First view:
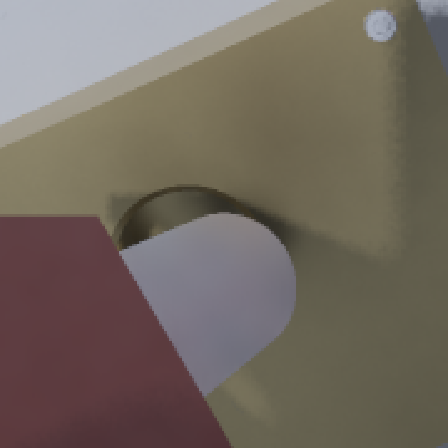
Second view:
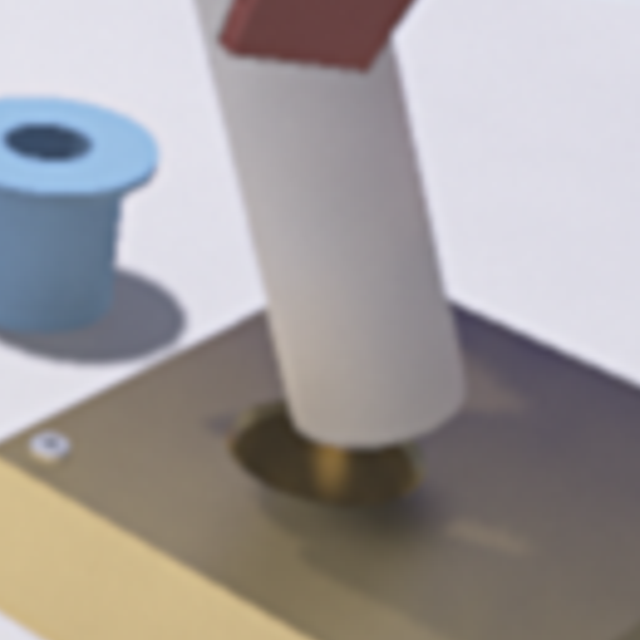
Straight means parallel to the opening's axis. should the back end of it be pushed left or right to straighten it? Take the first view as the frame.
right

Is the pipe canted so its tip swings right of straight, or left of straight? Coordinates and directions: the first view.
Right

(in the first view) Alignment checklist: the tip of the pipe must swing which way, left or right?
left

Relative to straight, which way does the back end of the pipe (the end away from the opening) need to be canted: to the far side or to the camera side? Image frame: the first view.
Far side

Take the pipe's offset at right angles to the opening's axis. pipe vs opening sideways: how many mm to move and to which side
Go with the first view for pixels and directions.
5.5 mm, left

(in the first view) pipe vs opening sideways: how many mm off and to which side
5.5 mm, right
